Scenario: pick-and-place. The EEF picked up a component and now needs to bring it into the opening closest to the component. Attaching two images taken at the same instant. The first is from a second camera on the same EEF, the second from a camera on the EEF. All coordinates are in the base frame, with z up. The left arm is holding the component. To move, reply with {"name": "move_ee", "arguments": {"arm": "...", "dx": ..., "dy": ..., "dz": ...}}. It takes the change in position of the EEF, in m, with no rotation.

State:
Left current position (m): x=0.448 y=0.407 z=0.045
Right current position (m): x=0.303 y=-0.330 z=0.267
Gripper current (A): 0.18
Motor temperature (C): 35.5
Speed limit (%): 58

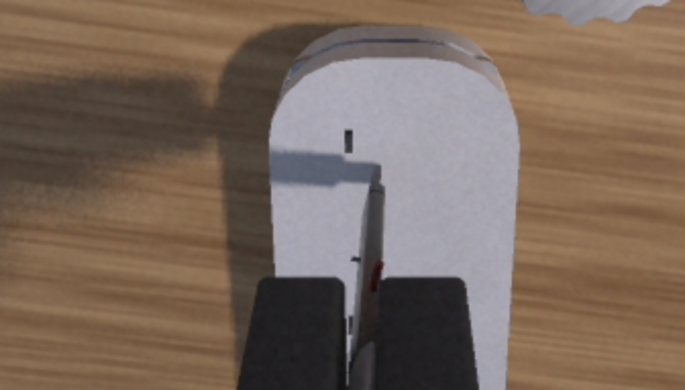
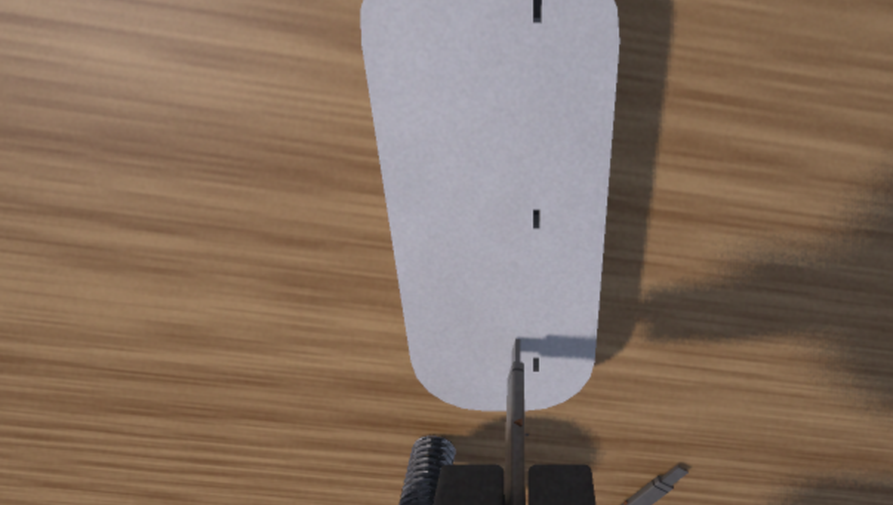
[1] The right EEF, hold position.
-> {"name": "move_ee", "arguments": {"arm": "right", "dx": 0.000, "dy": 0.000, "dz": 0.000}}

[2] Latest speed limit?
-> 58%

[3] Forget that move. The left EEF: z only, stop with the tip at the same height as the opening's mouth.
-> {"name": "move_ee", "arguments": {"arm": "left", "dx": 0.000, "dy": 0.000, "dz": 0.000}}
